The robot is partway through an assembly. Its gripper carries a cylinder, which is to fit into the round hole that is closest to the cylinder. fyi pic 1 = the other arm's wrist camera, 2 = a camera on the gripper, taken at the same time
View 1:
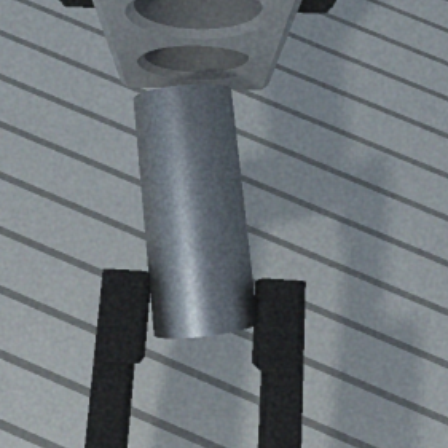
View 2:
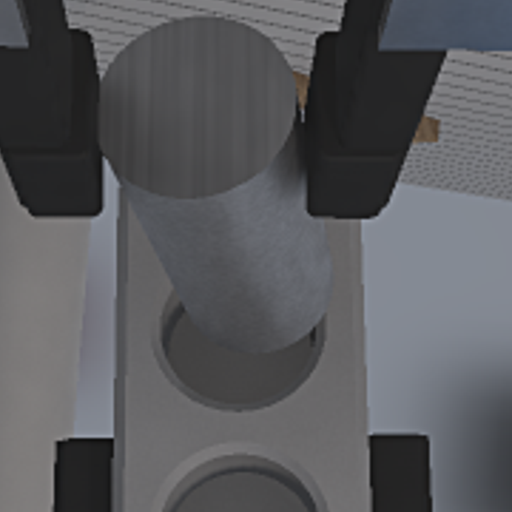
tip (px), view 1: x=182, y=94
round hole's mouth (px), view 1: x=196, y=64
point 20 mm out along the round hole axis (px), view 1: x=195, y=137
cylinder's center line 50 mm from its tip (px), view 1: x=201, y=281
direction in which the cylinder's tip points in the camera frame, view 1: [-0.11, -0.98, 0.19]
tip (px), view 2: x=257, y=280
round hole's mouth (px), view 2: x=237, y=325
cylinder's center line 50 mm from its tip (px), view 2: x=209, y=147
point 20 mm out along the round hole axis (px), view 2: x=234, y=291
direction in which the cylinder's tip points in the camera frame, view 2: [0.13, 0.32, 0.94]
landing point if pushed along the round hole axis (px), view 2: x=257, y=293
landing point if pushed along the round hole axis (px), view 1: x=183, y=70
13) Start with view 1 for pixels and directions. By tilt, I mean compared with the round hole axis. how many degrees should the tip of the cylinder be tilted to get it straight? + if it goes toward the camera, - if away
-4°
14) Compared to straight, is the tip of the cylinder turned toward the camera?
Yes
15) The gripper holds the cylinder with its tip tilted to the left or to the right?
The tip is tilted to the left.
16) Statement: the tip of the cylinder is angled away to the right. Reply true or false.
false
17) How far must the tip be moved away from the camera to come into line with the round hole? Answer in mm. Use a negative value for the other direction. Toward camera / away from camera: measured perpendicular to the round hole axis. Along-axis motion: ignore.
-6
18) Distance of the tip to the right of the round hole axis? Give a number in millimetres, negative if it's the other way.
-4
